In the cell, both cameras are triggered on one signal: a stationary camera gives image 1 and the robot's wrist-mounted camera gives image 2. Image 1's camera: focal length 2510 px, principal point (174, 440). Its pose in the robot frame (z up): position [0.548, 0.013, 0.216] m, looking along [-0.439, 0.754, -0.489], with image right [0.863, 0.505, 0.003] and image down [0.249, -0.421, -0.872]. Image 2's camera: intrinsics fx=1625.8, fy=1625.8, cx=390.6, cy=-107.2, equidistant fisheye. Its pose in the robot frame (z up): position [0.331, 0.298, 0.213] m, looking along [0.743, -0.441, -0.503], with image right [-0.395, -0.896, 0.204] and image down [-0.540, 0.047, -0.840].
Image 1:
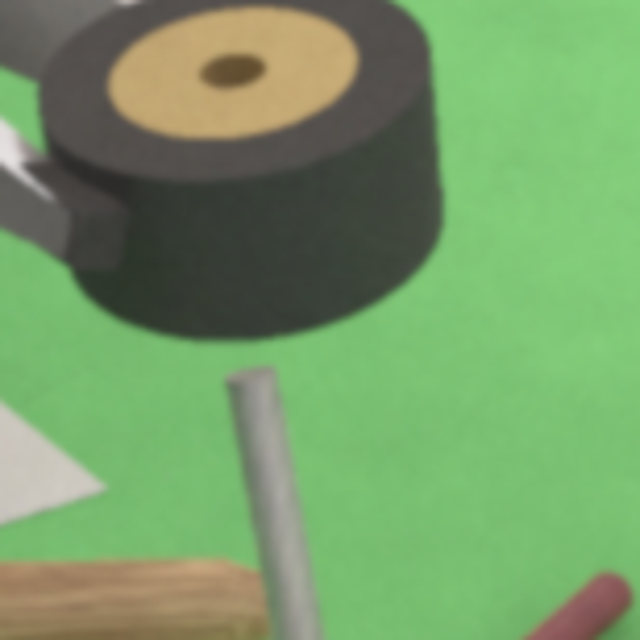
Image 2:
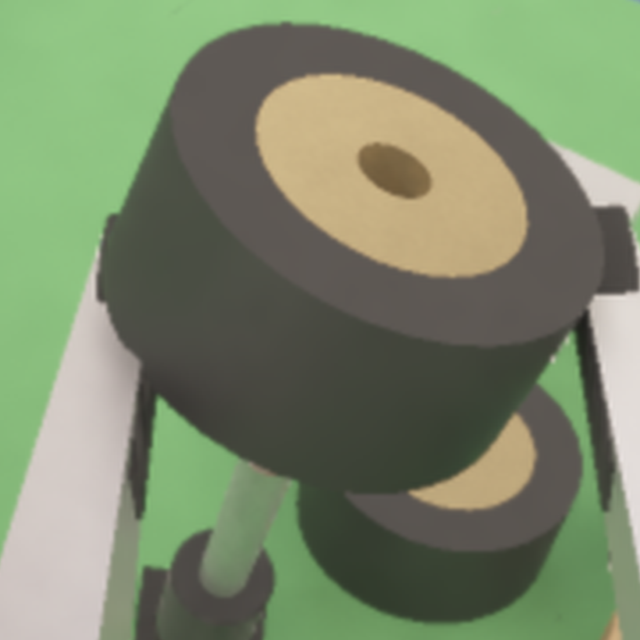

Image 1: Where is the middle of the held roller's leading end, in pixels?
(254, 233)

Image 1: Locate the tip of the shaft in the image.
(250, 373)

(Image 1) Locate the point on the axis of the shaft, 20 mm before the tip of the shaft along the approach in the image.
(219, 205)

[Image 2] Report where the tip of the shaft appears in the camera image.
(272, 449)

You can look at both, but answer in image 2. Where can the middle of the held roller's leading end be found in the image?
(308, 326)

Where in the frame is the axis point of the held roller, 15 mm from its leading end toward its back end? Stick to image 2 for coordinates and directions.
(368, 218)

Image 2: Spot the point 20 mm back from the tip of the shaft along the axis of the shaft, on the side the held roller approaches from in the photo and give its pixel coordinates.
(301, 375)

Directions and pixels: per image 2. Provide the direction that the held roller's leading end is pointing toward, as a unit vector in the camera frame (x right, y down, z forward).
[-0.40, 0.81, 0.43]

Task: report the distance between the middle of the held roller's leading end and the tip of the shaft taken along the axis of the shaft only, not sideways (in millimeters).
17.1

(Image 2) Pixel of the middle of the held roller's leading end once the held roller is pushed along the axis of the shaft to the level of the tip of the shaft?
(284, 392)

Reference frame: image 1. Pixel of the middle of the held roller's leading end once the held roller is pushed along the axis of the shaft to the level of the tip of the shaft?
(280, 379)

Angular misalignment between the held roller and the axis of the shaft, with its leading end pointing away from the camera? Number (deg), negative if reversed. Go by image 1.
23.8

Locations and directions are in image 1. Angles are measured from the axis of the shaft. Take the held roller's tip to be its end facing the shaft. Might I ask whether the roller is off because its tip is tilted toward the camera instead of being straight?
No

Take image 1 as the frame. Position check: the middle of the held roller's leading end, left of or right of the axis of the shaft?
Right

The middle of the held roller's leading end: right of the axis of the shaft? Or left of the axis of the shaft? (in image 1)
Right

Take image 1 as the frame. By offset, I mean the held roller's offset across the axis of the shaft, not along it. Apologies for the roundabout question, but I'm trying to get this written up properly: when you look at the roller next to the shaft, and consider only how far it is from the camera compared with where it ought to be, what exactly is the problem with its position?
It's too close to the camera
